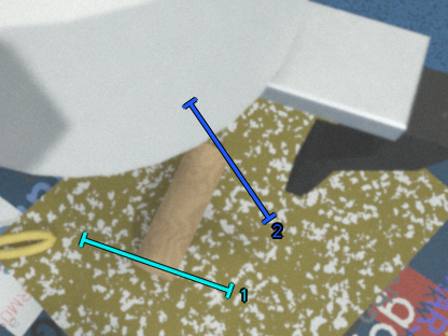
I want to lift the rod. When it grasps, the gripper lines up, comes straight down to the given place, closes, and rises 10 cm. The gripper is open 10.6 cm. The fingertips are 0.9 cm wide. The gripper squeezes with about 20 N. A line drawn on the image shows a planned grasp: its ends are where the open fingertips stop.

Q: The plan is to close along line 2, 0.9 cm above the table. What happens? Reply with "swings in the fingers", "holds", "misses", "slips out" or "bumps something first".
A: slips out
